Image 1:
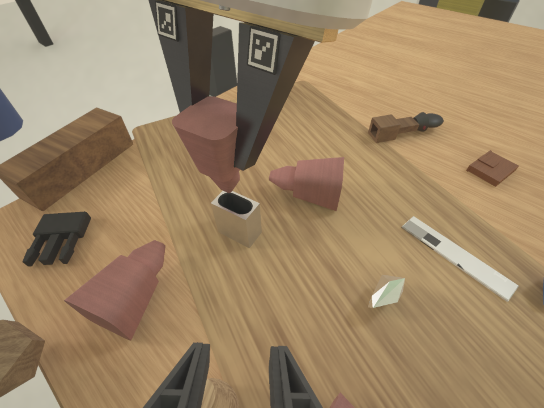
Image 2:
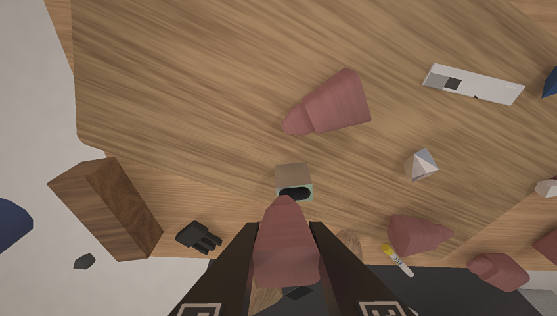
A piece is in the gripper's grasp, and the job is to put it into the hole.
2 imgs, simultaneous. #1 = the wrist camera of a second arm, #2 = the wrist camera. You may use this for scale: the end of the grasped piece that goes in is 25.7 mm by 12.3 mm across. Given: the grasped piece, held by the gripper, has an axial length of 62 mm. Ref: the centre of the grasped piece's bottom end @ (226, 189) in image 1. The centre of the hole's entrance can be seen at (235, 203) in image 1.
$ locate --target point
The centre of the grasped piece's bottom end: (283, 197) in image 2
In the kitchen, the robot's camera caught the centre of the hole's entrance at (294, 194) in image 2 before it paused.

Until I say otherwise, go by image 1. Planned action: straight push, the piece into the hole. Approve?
No. Move the piece 5 mm to the right and 9 mm toward the viewer. Then guide it straight in.
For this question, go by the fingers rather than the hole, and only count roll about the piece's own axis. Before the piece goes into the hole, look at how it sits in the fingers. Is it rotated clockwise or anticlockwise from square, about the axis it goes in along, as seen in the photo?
It's rotated anticlockwise from square.
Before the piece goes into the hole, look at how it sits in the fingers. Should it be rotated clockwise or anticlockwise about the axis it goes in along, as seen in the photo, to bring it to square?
It should be rotated clockwise.
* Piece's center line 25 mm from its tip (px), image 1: (221, 163)
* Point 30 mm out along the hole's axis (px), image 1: (230, 173)
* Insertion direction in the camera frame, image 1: [0.02, 0.66, 0.75]
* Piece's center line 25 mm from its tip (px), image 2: (284, 219)
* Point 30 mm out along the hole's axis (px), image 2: (297, 220)
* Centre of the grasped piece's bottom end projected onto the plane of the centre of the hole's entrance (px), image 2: (283, 192)
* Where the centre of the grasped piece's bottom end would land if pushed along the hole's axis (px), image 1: (227, 195)
